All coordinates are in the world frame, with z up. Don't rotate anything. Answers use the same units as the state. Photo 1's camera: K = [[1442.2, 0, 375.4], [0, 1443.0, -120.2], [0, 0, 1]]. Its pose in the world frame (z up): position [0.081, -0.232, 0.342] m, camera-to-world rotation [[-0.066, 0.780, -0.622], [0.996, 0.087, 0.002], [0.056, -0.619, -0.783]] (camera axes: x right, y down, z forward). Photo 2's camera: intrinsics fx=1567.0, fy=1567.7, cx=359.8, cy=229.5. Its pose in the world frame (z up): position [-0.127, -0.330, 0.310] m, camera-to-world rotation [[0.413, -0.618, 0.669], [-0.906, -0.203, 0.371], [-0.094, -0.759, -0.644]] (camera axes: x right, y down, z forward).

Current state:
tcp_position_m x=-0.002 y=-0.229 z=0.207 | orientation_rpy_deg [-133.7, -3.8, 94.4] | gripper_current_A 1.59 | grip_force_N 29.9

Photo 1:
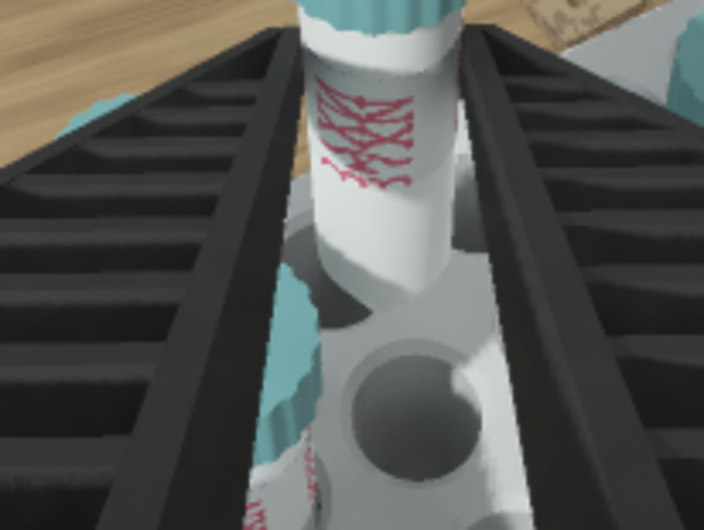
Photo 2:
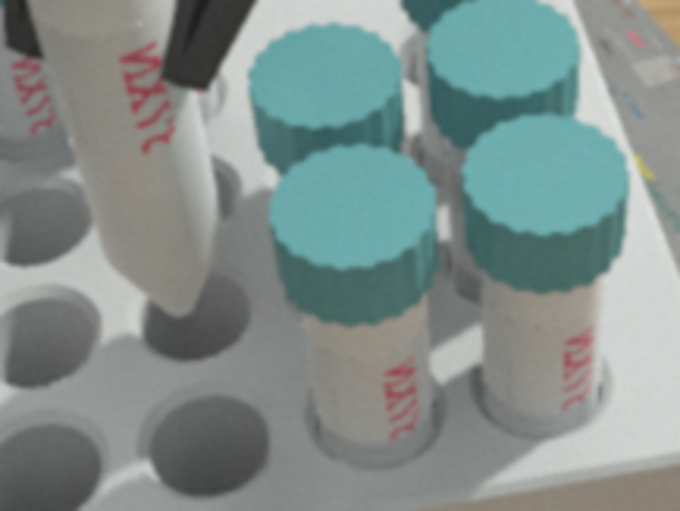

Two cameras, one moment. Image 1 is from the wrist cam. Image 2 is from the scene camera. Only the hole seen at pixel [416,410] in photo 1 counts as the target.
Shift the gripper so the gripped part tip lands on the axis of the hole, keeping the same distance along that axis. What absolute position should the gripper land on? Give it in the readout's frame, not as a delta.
x=0.007 y=-0.224 z=0.208

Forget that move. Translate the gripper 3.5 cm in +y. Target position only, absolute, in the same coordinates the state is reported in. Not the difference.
x=-0.002 y=-0.194 z=0.207
